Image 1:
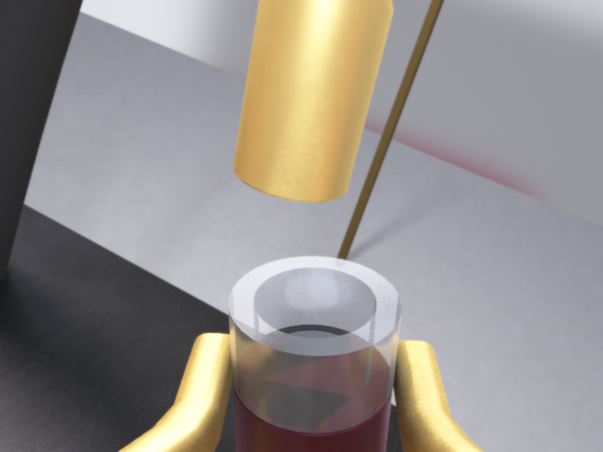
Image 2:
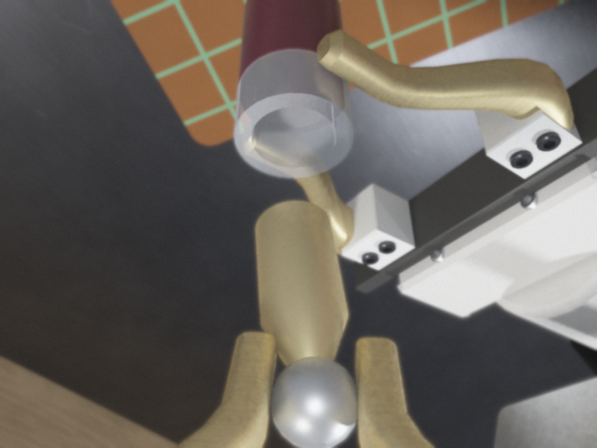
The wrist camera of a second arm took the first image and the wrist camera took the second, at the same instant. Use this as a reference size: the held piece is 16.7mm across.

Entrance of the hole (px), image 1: (314, 299)
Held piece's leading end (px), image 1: (290, 178)
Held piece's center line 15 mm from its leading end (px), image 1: (311, 74)
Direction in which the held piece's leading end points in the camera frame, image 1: [-0.20, 0.88, 0.42]
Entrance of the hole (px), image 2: (294, 139)
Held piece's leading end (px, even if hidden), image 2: (293, 227)
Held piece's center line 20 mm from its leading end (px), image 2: (301, 298)
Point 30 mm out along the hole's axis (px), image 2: (295, 244)
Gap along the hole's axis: 22.3 mm
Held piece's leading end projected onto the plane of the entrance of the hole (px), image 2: (292, 152)
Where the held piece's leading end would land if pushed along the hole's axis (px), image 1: (289, 307)

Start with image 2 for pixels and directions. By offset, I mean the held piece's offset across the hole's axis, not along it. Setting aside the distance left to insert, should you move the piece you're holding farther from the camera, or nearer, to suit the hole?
Nearer

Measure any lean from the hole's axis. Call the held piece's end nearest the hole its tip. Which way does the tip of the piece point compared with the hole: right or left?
Left

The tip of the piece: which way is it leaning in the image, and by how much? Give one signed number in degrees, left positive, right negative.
5°

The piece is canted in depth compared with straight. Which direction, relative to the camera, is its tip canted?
Away from the camera

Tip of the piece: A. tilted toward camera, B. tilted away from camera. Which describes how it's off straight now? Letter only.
B
